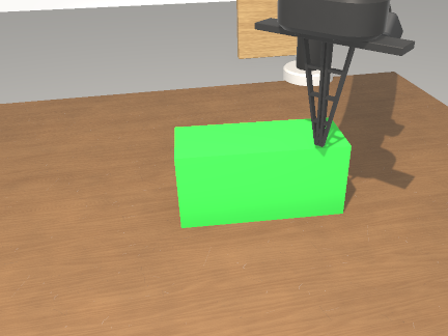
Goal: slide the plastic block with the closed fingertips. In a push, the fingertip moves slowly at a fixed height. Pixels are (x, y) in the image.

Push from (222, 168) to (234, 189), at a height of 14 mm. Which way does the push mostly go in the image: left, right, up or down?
down

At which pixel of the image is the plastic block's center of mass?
(259, 170)

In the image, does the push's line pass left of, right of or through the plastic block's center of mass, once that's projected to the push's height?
Left of it

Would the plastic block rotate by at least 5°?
Yes.
